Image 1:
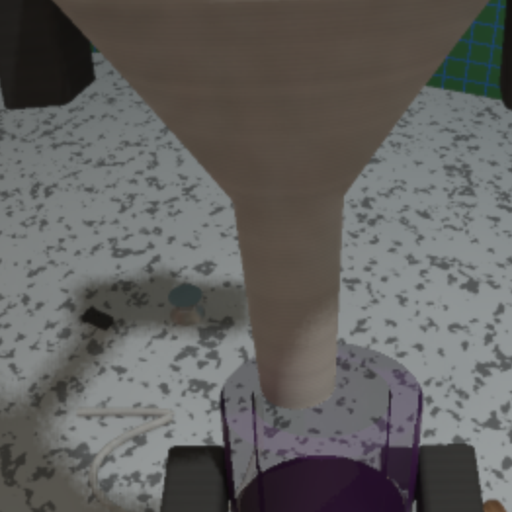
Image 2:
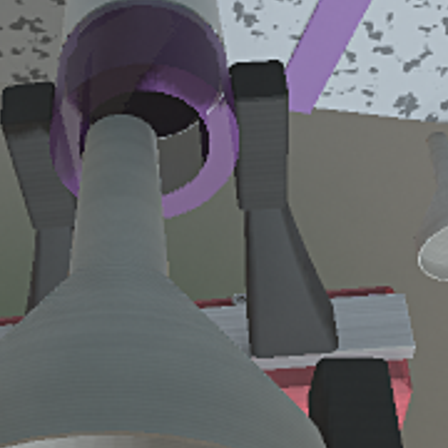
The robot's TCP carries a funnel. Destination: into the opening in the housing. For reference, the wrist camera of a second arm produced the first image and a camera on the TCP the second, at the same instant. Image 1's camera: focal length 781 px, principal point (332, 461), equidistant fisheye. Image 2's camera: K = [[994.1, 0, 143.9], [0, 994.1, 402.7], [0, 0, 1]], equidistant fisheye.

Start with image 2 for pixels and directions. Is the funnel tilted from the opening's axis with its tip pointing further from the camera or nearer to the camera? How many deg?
6.0° nearer
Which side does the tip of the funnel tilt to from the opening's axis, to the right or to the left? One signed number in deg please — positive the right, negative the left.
0.4
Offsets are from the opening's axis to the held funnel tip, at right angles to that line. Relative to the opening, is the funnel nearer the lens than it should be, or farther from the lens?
Nearer
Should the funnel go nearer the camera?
No
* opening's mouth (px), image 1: (321, 394)
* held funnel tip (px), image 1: (297, 384)
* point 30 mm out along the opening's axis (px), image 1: (320, 215)
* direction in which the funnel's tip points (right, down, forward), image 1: [0.01, 0.70, 0.72]
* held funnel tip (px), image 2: (121, 142)
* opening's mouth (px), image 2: (144, 145)
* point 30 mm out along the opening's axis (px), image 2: (146, 261)
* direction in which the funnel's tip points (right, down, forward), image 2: [0.00, -0.82, 0.58]
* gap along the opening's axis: 0.8 mm
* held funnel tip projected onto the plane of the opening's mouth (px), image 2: (121, 139)
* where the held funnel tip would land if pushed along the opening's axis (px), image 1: (297, 388)
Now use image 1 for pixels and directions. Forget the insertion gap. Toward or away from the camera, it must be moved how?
Toward the camera
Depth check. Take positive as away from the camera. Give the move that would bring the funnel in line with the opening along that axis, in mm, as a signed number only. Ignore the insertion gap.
-1.8
